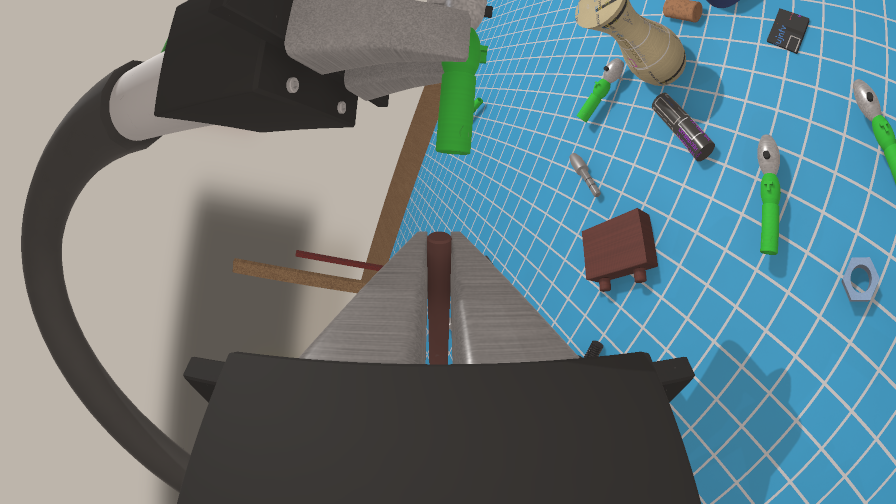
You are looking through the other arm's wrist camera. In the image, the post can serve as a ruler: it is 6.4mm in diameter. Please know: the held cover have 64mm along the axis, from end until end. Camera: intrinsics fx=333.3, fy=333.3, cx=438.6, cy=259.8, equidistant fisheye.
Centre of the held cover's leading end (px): (452, 152)
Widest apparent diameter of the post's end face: 21 px
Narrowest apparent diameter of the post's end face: 10 px
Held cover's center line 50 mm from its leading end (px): (464, 9)
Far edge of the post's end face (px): (439, 231)
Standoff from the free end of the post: 16.1 mm
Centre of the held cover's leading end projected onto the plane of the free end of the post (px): (451, 201)
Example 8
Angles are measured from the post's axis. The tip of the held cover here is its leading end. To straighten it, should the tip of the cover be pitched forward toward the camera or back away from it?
The tip should be pitched back away from the camera.
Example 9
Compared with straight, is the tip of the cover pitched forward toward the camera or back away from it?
The tip is pitched forward toward the camera.
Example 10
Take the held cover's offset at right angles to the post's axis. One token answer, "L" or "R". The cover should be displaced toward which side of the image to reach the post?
L
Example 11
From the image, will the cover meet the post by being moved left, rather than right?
Yes
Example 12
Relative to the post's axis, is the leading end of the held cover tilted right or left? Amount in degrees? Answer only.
Left, 4°
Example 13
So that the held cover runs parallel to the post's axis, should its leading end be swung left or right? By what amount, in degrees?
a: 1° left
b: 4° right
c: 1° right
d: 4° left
b
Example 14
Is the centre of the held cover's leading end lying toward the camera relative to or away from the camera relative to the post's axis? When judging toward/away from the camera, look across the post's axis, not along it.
Away
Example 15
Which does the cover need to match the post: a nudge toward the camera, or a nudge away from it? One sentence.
It needs a nudge toward the camera.
